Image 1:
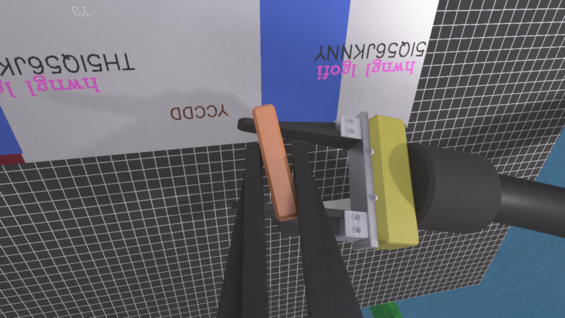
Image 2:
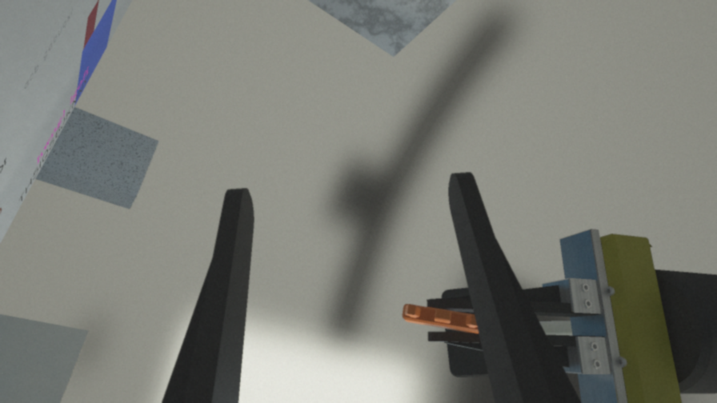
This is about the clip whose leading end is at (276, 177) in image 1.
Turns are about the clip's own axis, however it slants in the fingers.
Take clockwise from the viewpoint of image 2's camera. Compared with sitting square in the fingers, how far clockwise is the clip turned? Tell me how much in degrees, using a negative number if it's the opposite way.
9

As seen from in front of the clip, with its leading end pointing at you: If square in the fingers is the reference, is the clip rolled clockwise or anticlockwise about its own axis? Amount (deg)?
clockwise, 9 deg

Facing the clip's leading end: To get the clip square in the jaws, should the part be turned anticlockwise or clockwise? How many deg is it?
anticlockwise, 9 deg
